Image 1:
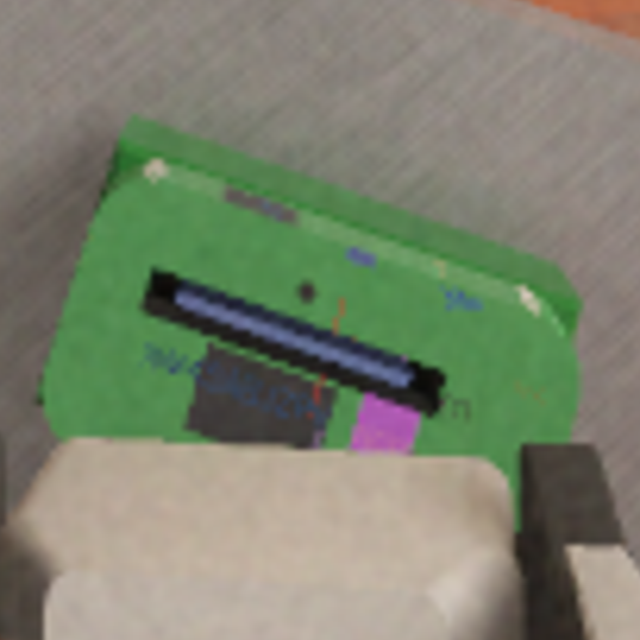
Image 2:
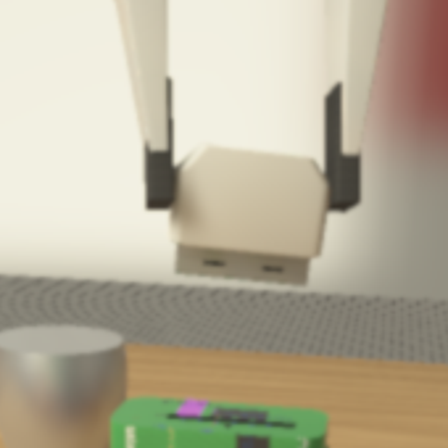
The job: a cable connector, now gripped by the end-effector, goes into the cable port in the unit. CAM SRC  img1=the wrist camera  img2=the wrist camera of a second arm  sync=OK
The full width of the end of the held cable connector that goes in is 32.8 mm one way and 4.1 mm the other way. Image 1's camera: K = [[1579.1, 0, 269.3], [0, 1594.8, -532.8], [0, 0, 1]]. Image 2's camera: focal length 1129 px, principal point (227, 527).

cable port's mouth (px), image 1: (292, 341)
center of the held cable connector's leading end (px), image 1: (282, 473)
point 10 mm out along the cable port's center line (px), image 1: (293, 372)
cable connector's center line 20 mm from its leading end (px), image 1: (259, 570)
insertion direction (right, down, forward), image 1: [0.01, 0.23, 0.97]
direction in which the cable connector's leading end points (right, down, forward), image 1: [0.09, 0.26, 0.96]
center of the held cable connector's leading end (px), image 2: (240, 278)
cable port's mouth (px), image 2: (231, 420)
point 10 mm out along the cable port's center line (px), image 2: (232, 383)
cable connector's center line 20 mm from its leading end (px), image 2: (251, 195)
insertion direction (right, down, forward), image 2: [-0.03, 0.93, 0.37]
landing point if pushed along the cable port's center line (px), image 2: (235, 420)
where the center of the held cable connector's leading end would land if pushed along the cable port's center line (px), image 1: (282, 342)
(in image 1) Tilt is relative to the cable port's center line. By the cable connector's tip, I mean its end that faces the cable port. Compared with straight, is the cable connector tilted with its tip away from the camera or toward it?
It's tilted with its tip away from the camera.
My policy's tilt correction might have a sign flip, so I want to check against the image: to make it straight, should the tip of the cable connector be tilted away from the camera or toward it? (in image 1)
The tip should be tilted toward the camera.
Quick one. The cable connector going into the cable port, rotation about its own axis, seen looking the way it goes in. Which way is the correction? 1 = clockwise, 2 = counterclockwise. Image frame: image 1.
1
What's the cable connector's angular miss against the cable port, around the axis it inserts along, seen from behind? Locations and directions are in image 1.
17 degrees counterclockwise
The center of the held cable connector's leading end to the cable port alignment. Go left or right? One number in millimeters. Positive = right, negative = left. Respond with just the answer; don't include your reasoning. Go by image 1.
1.1
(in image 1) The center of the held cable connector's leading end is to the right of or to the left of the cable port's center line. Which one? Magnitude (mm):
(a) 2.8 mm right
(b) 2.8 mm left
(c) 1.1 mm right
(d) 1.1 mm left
d
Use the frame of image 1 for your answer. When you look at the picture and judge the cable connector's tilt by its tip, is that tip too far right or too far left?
The tip is too far right.
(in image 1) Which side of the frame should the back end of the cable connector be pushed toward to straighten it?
Right
